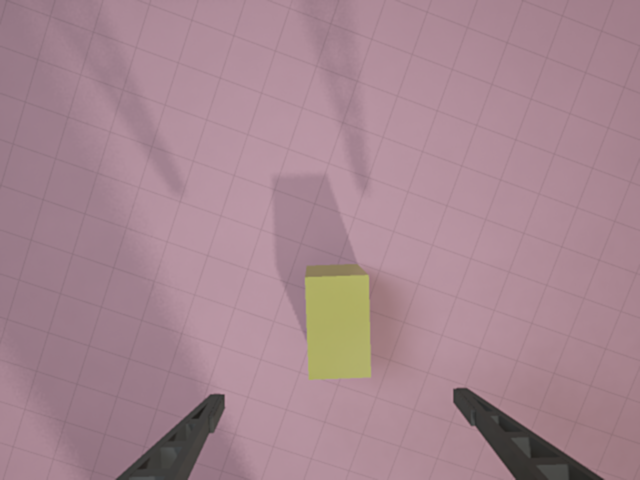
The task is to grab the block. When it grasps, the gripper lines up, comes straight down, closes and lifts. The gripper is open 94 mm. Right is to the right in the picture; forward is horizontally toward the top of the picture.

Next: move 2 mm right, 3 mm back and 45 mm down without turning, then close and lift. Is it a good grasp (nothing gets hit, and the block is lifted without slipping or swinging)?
Yes.
